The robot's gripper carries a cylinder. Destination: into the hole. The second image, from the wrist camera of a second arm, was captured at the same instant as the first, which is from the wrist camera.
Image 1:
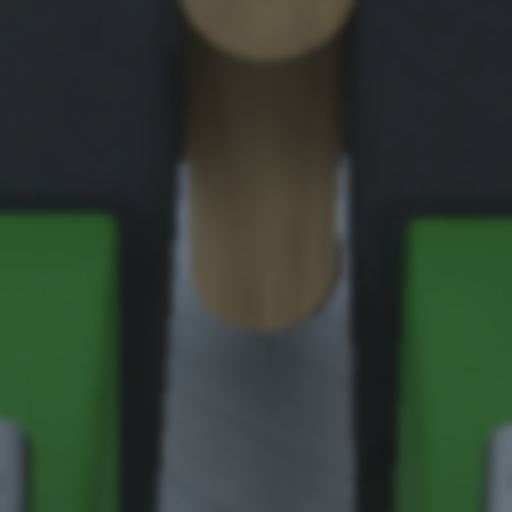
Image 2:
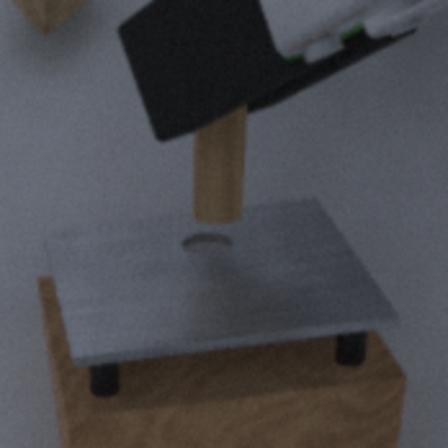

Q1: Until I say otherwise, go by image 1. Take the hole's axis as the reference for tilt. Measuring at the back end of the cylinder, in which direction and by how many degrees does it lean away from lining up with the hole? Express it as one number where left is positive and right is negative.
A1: -2°

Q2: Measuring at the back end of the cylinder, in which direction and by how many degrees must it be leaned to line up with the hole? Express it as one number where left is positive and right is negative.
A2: +2°

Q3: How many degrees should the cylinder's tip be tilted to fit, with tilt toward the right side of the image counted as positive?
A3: 2°

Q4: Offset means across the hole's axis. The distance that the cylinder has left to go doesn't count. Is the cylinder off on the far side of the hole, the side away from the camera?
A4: No
